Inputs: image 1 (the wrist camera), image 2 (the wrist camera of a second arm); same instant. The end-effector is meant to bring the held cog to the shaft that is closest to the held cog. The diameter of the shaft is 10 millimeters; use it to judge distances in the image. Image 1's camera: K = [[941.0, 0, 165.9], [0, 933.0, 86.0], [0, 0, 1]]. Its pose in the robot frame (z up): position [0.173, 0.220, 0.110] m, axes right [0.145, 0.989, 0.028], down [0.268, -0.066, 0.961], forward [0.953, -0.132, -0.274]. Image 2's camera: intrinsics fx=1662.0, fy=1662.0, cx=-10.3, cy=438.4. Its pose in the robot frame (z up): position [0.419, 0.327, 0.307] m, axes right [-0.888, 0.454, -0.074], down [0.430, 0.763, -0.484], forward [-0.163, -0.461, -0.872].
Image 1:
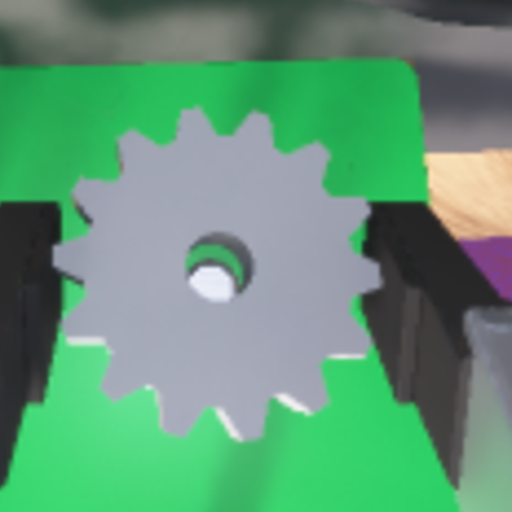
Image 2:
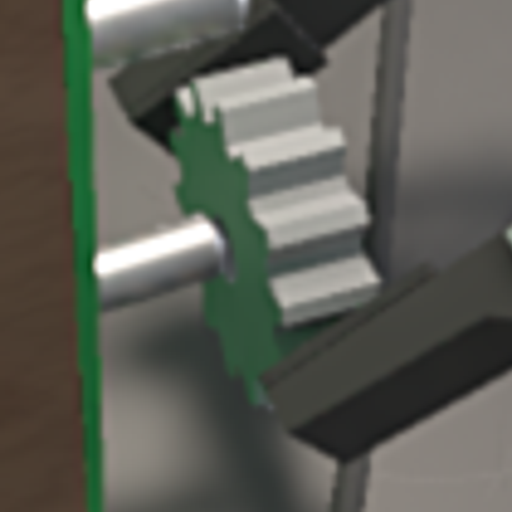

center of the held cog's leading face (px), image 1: (210, 275)
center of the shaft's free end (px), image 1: (210, 287)
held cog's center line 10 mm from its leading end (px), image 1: (216, 268)
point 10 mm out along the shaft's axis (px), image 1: (214, 283)
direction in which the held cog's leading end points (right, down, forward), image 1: [-0.05, 0.30, 0.95]
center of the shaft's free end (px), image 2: (215, 244)
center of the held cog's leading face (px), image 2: (224, 248)
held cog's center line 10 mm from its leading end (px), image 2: (285, 232)
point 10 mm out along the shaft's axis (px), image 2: (277, 224)
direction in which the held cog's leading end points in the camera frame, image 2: [-0.96, 0.26, -0.09]
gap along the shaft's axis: 1.4 mm
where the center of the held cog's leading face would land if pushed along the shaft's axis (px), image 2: (215, 251)
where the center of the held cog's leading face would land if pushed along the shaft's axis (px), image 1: (210, 276)
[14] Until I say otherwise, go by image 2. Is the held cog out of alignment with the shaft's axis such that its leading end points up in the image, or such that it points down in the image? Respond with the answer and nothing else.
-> up
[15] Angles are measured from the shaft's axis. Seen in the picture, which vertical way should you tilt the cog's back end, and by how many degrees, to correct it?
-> Up, 3°
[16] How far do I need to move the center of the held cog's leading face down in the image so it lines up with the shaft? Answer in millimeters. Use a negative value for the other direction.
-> -1.0
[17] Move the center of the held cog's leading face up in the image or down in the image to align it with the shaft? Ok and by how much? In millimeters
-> up, 1.0 mm
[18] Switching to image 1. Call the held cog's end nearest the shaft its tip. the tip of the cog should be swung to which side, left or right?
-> right
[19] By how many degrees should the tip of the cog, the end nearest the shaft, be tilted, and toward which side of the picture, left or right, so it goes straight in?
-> 3° to the right
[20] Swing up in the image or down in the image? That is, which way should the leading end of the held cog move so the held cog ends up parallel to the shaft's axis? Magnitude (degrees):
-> up, 1°
